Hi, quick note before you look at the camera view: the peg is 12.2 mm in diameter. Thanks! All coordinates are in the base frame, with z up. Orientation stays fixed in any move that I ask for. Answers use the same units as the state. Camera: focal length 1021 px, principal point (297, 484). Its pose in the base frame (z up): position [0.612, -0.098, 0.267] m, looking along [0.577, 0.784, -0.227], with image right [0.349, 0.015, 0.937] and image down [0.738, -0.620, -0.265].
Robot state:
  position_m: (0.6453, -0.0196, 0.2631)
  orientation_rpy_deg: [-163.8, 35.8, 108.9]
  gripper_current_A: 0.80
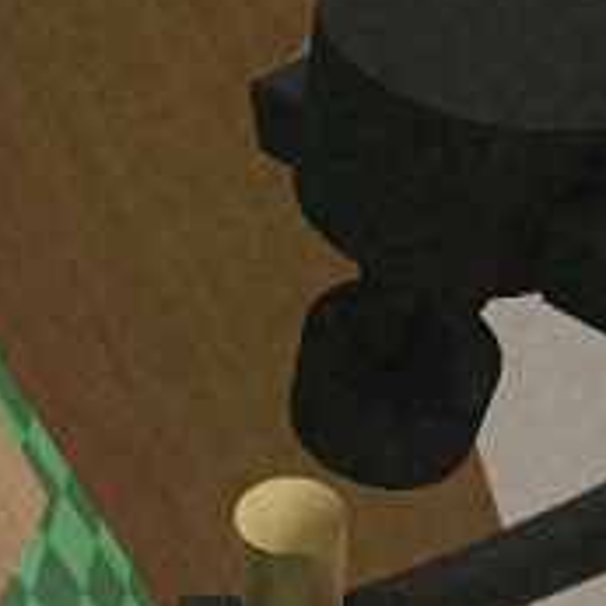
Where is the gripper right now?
(0.6453, -0.0196, 0.2631)
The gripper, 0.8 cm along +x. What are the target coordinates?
(0.6533, -0.0196, 0.2631)
